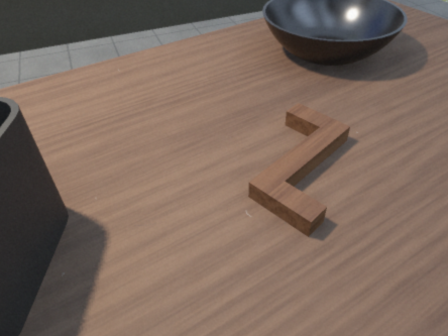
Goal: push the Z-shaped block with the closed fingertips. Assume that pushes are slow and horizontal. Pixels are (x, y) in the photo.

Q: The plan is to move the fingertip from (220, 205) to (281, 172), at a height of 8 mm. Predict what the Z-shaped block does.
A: It slides along with almost no turn.
